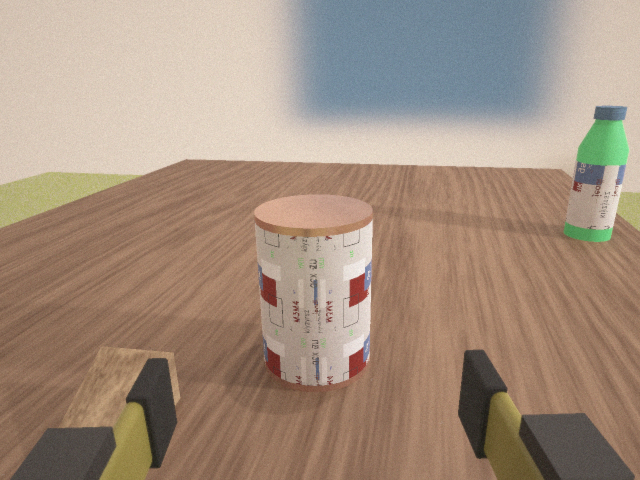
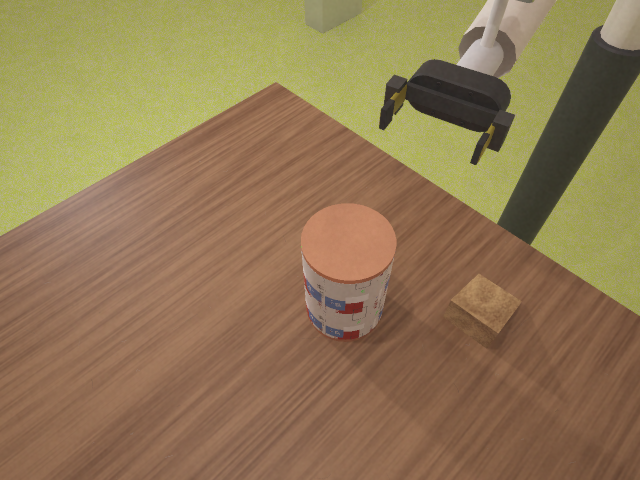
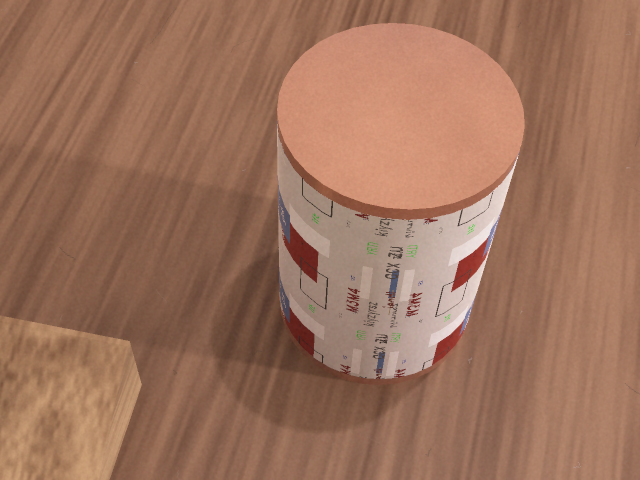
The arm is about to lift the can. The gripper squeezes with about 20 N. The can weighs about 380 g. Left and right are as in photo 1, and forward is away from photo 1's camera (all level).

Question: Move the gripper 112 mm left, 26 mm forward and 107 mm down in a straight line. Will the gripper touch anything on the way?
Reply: Yes.
